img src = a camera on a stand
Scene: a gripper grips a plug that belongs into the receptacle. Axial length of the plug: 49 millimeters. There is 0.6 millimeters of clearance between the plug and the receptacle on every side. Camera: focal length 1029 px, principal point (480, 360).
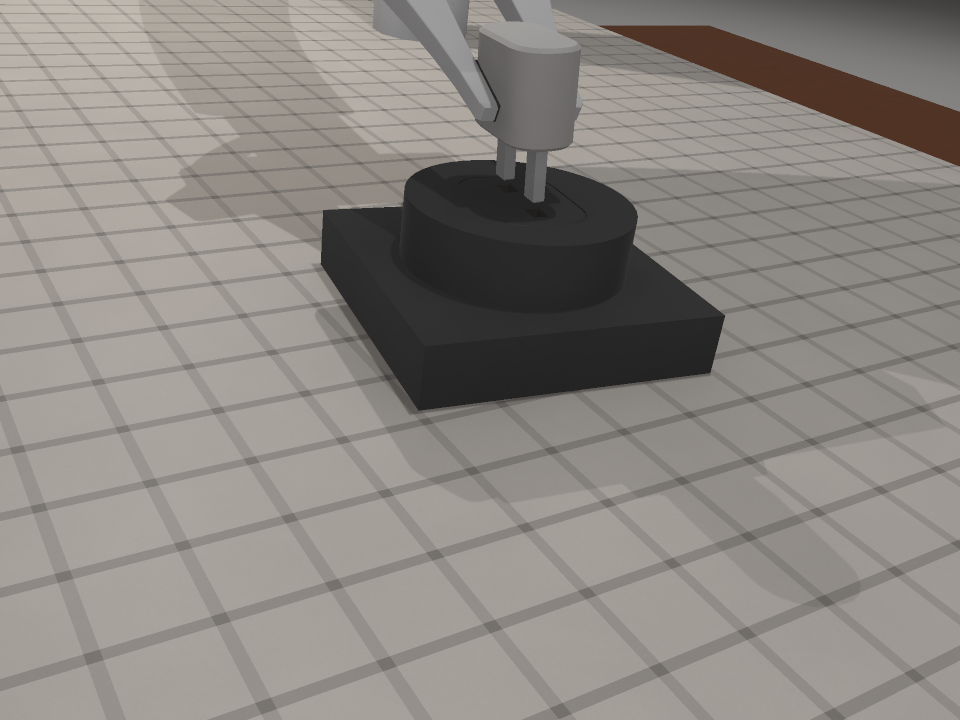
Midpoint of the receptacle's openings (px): (521, 199)
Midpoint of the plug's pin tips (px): (519, 188)
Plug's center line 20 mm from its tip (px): (523, 128)
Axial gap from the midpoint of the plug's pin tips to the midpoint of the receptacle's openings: 3.1 mm
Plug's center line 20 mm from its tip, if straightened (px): (527, 128)
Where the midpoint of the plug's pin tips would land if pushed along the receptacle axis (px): (517, 197)
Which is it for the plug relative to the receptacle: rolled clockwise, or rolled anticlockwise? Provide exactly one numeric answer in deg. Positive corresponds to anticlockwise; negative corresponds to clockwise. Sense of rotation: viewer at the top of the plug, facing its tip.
0
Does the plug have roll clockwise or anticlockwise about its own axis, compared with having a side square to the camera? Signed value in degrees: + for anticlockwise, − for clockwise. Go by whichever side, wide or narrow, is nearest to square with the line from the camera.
27
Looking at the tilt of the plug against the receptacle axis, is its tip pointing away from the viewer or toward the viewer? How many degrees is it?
1° away
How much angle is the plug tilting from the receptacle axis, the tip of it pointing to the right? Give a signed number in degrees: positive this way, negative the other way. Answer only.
4
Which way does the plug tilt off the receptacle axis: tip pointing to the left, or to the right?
Right
